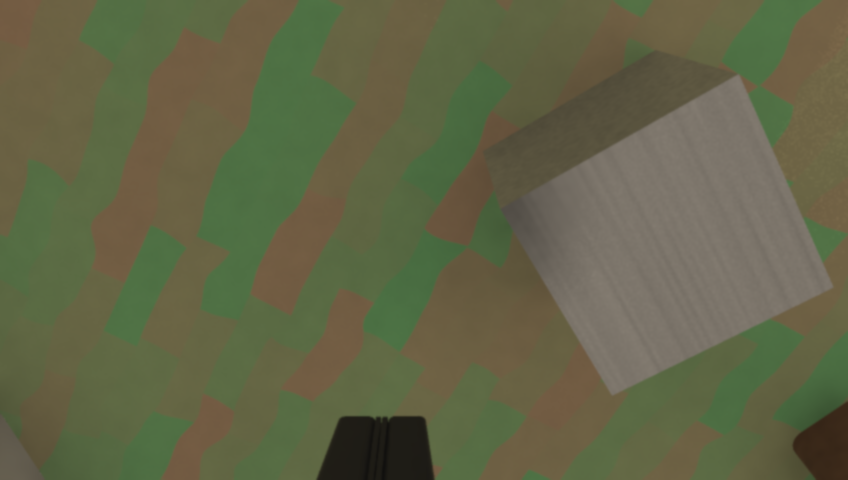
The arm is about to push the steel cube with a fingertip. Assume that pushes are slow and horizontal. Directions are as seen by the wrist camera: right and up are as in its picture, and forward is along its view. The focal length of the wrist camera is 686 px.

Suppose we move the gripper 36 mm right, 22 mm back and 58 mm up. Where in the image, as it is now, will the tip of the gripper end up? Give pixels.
(608, 116)

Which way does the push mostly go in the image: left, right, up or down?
up

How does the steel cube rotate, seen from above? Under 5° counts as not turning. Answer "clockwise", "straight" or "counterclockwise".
clockwise

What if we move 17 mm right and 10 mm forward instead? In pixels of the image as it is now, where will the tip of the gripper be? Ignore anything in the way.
(472, 435)
